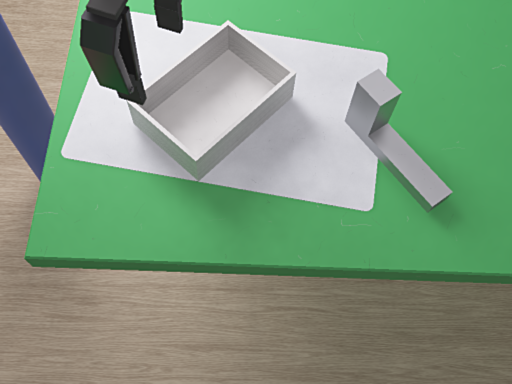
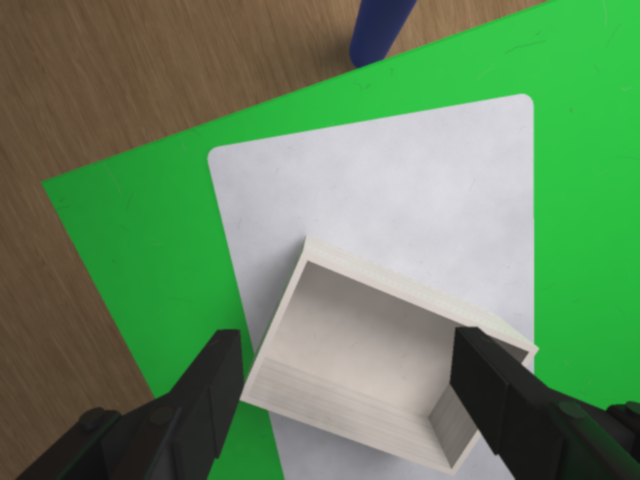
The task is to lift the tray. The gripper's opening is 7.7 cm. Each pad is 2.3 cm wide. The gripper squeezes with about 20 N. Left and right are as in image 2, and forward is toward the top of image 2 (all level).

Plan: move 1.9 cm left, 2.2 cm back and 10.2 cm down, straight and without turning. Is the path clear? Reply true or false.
false

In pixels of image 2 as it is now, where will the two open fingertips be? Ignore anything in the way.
(254, 298) and (360, 297)

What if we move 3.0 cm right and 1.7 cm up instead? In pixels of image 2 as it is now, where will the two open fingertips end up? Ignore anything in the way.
(324, 391) and (572, 388)

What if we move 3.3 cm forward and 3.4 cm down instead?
(257, 247) and (425, 246)

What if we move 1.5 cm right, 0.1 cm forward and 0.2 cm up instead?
(284, 358) and (497, 355)

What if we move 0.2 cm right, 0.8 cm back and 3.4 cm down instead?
(264, 330) and (422, 328)

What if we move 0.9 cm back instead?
(243, 378) and (449, 376)

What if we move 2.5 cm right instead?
(311, 357) and (520, 355)

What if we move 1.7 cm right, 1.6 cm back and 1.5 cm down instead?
(292, 369) and (471, 367)
